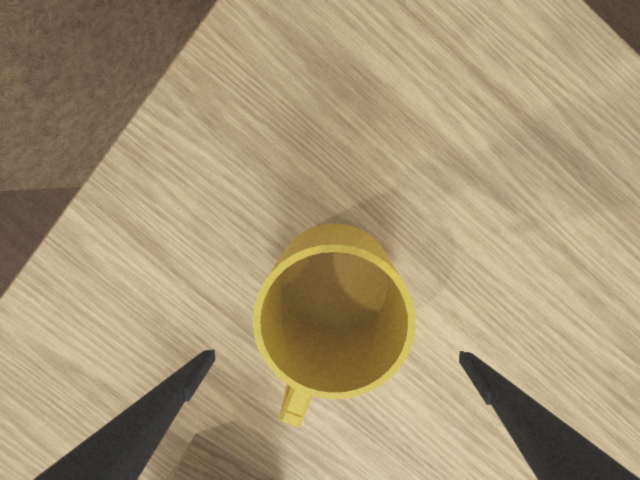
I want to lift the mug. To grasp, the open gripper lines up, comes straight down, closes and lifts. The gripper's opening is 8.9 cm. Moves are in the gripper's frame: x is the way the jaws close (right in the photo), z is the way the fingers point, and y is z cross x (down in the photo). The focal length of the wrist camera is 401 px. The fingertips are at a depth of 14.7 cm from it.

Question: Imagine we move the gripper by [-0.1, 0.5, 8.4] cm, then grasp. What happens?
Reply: It's held firmly, and lifts cleanly.
